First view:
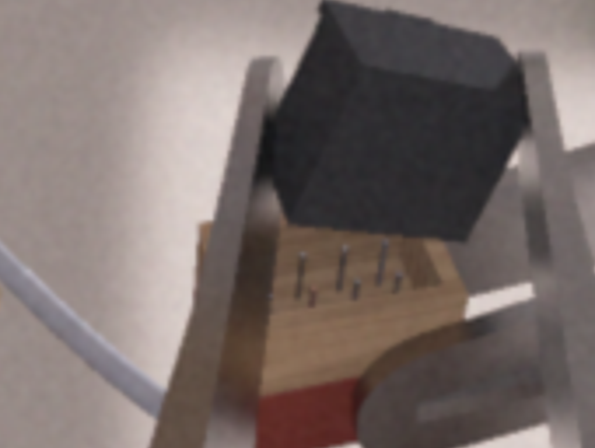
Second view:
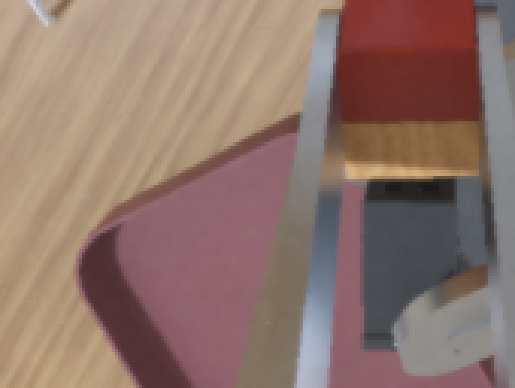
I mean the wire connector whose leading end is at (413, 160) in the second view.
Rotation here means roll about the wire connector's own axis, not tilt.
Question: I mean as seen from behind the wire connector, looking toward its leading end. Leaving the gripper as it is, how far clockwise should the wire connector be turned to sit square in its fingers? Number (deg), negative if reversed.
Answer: +25

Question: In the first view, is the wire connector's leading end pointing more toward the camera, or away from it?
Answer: away

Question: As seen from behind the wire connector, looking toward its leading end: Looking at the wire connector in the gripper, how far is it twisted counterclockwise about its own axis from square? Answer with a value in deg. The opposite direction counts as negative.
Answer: +25

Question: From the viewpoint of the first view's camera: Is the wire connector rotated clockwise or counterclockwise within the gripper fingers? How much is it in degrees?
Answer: counterclockwise, 25°

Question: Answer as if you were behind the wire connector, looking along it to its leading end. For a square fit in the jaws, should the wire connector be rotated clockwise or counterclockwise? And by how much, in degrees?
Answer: clockwise, 25°
